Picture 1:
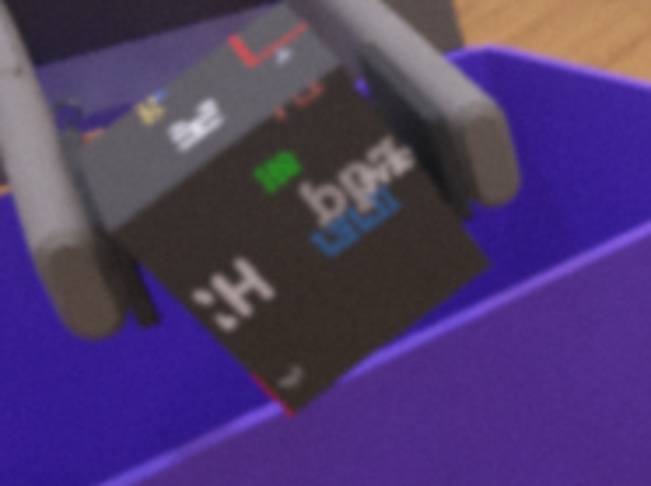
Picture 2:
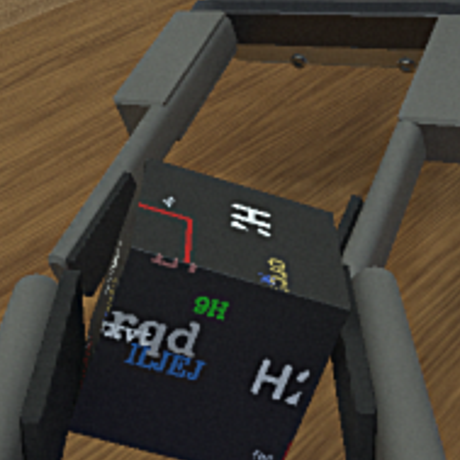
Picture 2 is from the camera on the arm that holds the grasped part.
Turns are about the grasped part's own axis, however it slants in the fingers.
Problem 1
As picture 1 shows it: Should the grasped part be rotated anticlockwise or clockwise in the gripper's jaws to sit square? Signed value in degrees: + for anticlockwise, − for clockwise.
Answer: -20
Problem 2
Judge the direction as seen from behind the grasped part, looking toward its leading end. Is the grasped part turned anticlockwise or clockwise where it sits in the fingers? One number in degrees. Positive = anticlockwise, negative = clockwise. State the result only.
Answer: -20
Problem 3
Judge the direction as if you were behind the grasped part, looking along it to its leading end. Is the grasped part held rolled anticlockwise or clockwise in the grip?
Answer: Clockwise
